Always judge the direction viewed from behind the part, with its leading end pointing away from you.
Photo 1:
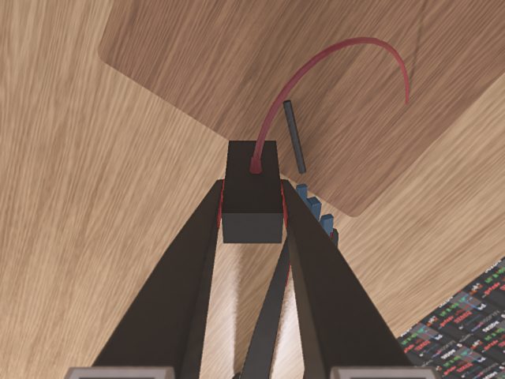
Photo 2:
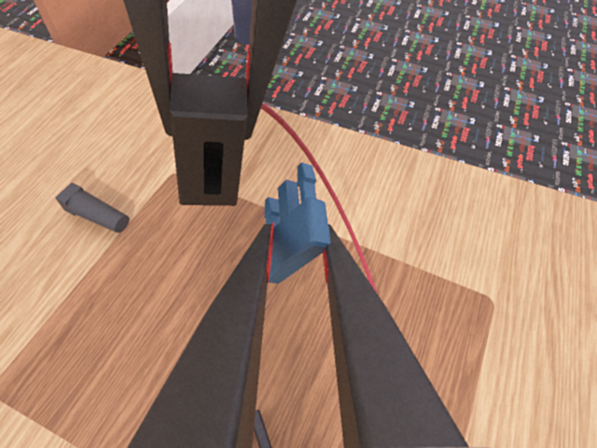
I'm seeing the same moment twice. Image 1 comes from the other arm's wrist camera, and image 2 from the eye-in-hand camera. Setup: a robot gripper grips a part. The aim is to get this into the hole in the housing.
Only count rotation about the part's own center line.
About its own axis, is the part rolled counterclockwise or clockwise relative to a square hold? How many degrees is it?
31° clockwise
